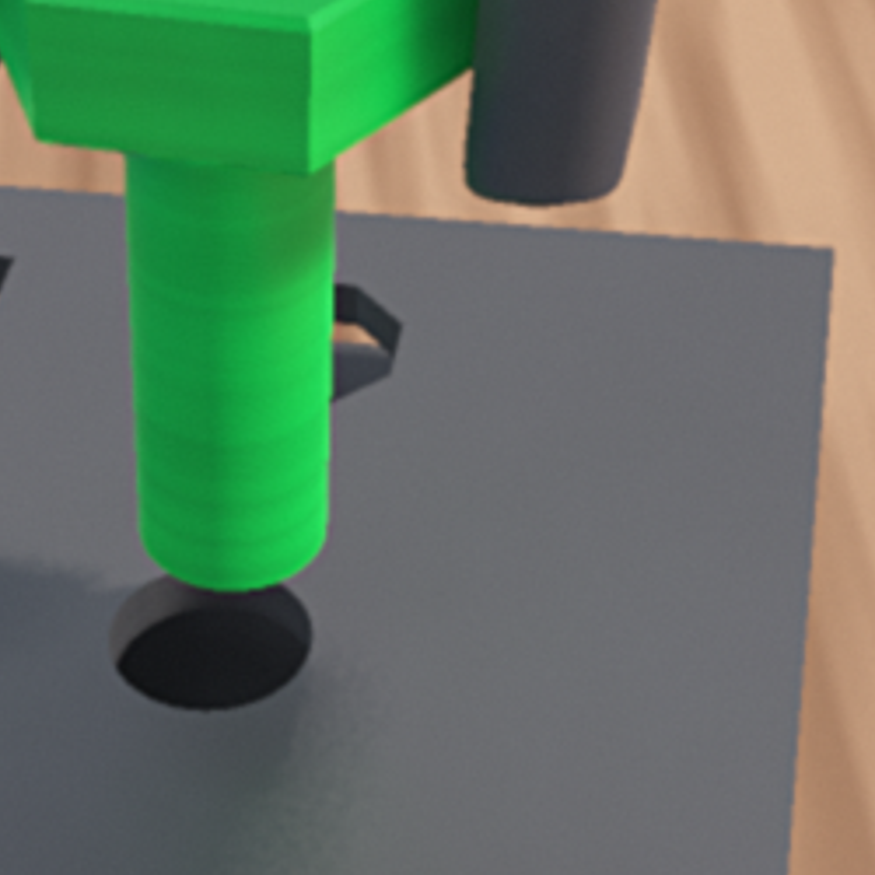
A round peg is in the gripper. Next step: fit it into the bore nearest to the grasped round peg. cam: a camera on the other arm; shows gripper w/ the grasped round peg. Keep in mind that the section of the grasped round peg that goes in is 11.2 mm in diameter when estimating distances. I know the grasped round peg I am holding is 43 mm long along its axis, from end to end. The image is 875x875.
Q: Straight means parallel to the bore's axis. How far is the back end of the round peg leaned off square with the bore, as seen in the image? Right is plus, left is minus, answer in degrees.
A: 2°
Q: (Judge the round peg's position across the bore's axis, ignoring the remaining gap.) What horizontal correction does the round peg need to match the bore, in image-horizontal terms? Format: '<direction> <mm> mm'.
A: left 1.8 mm
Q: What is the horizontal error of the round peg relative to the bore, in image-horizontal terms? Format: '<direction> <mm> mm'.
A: right 1.8 mm
